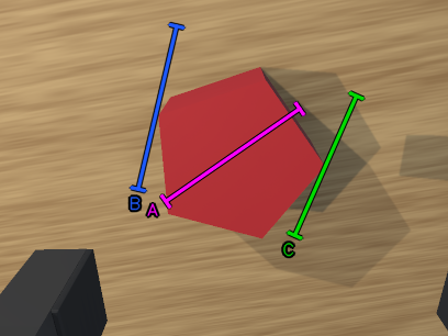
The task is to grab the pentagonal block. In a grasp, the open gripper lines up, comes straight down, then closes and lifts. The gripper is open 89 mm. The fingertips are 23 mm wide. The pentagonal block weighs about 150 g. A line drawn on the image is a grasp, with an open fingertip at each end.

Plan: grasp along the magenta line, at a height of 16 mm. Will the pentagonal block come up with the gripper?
Yes.
